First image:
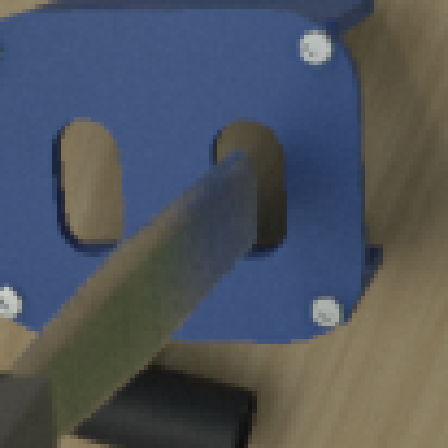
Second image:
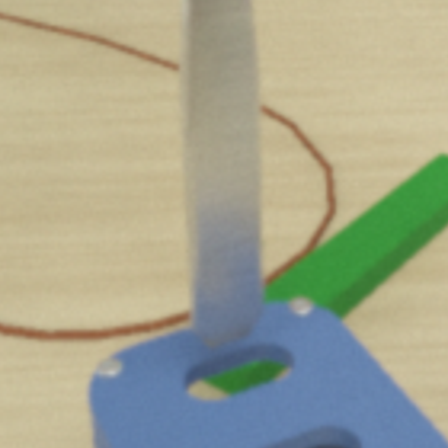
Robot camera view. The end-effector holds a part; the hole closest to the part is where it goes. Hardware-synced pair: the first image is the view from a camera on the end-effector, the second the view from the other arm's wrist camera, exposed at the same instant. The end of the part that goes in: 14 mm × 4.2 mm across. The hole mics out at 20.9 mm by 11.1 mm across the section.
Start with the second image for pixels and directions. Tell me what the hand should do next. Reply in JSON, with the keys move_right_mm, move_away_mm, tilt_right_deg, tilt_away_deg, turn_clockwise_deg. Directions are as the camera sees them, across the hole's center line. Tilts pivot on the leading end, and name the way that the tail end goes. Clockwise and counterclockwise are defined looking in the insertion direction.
{"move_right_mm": 1.8, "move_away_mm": -1.0, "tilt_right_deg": 0, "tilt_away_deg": 0, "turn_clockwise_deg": 0}
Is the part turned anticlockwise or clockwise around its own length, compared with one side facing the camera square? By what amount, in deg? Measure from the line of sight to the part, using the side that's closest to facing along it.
anticlockwise, 22°
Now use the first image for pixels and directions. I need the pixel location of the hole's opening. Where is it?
(249, 190)
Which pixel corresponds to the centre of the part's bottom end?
(247, 192)
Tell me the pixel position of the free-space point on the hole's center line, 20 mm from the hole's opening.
(210, 226)
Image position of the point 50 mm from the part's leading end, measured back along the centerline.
(132, 305)
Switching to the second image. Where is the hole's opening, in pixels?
(239, 370)
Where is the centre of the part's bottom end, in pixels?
(228, 337)
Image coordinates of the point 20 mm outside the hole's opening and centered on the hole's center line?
(237, 277)
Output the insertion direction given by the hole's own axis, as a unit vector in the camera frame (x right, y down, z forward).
[-0.01, 0.93, 0.36]
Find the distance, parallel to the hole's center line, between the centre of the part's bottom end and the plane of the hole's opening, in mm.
7 mm
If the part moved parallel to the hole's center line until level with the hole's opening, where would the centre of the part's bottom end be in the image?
(229, 367)
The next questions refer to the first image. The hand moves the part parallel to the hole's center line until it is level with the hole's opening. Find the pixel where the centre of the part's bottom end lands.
(259, 181)
